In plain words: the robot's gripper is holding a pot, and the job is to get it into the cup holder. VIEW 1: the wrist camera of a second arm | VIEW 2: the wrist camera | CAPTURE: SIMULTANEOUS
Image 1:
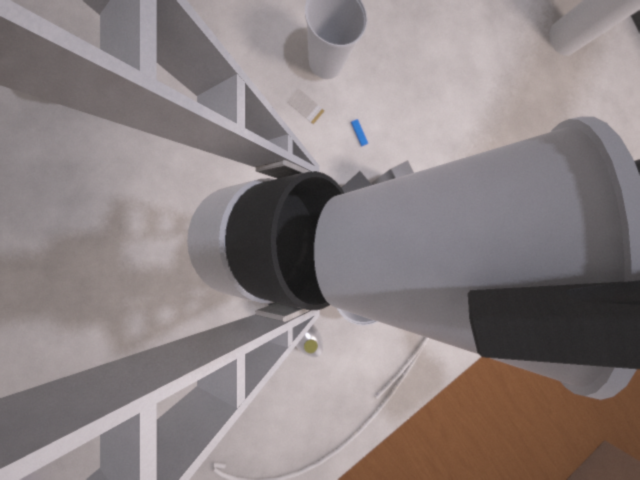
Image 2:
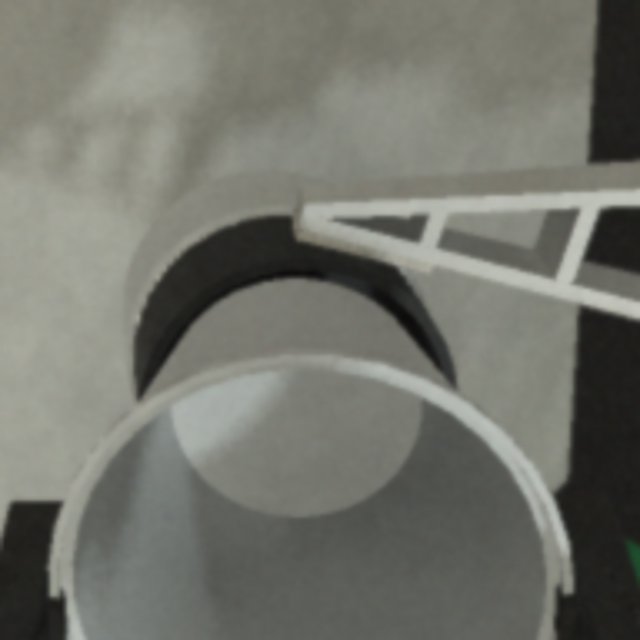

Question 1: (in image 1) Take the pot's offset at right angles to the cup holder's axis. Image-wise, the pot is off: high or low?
Low
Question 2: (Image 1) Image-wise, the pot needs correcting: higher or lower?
Higher
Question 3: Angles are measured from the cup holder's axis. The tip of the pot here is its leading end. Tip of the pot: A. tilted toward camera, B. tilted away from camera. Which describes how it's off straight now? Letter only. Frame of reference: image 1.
A
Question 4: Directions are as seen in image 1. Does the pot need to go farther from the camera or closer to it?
Closer to the camera, by 3 mm.
